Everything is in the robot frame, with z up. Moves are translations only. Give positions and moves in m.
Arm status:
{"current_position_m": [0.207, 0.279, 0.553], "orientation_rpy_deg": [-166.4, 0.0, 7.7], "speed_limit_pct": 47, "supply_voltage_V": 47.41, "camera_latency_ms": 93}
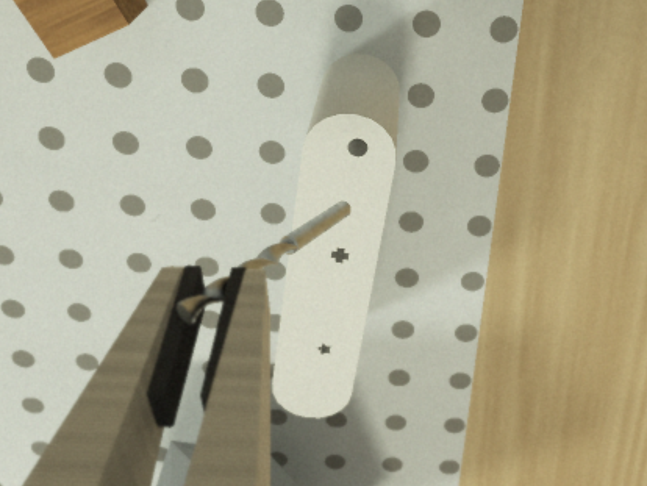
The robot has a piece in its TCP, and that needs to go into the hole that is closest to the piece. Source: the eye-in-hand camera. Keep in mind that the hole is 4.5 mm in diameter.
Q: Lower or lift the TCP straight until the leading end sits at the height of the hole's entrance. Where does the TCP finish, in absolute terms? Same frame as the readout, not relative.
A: [0.207, 0.279, 0.527]
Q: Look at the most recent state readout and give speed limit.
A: 47%
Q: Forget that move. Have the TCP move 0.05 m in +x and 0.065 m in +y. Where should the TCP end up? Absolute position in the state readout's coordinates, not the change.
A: [0.257, 0.344, 0.553]
